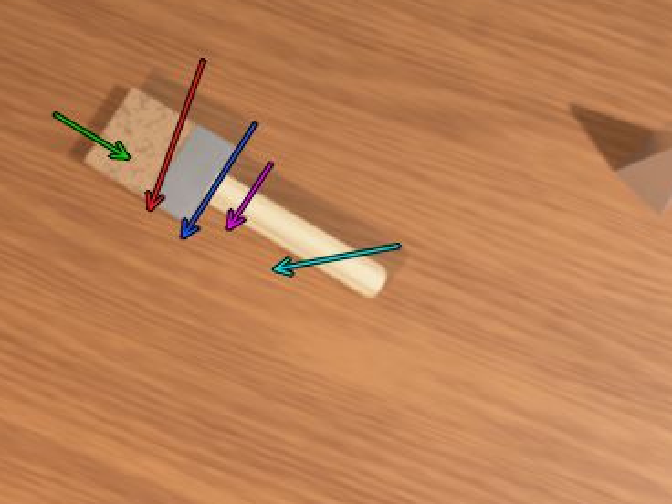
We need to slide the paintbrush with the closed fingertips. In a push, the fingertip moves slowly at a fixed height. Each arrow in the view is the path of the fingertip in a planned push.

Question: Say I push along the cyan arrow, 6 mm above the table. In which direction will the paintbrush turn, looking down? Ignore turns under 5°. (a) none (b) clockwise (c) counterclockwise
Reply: b
